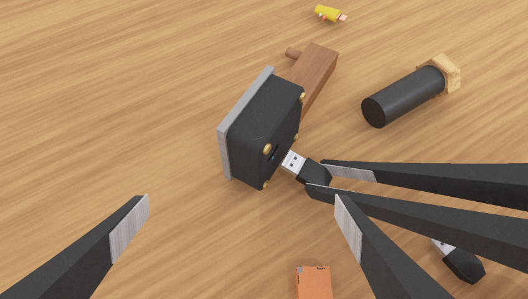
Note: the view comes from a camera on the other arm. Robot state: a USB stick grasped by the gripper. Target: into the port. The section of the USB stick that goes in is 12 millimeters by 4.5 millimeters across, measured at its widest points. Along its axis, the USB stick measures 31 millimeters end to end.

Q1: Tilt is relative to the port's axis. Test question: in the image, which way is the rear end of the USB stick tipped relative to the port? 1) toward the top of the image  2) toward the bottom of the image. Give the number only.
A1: 2

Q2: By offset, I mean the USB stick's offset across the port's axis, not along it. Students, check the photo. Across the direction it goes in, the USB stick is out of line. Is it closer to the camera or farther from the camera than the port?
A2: Farther

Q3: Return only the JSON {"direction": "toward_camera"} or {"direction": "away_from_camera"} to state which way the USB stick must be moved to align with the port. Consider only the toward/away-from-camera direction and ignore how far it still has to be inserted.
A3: {"direction": "toward_camera"}

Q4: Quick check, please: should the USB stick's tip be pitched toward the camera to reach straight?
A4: No
